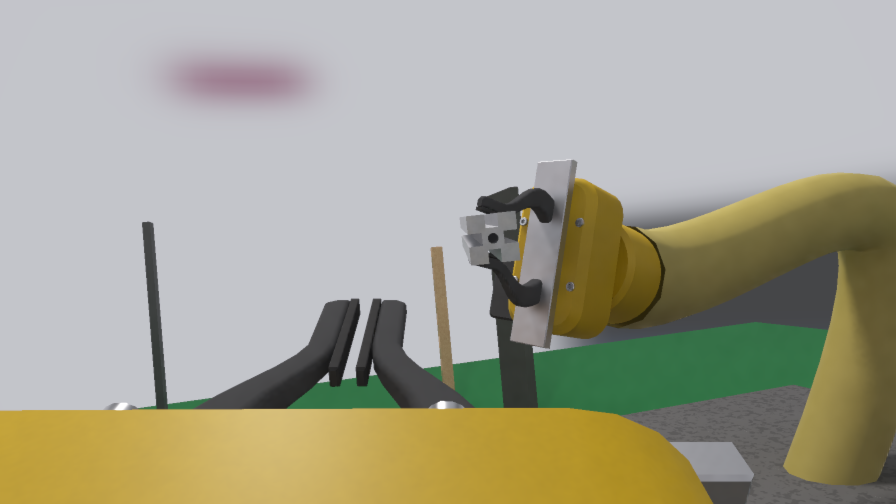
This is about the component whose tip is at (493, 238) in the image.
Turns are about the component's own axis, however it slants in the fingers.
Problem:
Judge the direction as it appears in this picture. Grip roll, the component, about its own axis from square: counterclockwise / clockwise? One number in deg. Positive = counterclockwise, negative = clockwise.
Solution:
16

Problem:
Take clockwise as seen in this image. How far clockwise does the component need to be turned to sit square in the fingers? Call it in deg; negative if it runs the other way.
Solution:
16
